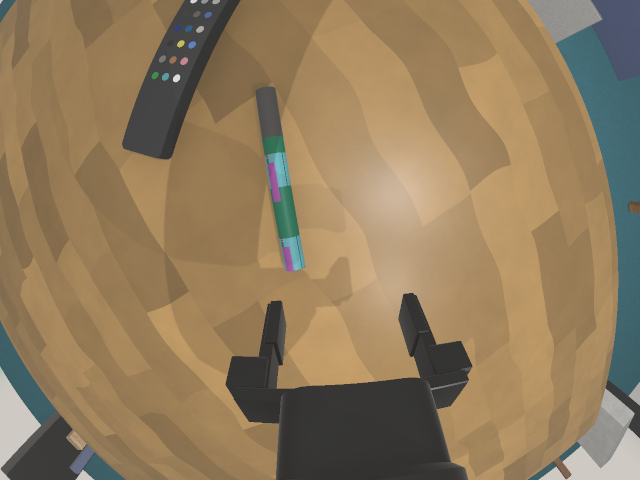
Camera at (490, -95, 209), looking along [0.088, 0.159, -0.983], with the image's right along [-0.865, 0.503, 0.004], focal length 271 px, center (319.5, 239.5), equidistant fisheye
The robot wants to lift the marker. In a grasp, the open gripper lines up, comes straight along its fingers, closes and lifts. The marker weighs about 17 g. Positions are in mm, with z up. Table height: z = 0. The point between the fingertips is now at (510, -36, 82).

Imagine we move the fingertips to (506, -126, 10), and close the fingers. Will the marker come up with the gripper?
Yes.

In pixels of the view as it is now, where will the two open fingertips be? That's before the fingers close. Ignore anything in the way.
(238, 168) and (320, 162)

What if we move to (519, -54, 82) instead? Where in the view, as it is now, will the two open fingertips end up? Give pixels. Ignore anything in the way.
(250, 293) and (369, 288)

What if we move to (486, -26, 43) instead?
(330, 283) and (420, 277)

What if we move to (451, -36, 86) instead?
(388, 260) and (492, 252)

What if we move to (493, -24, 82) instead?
(324, 317) and (435, 308)

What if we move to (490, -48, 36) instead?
(309, 255) and (400, 250)

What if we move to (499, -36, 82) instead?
(302, 304) and (417, 296)

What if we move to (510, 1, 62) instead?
(320, 344) and (413, 337)

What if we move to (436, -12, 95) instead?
(438, 289) and (528, 277)
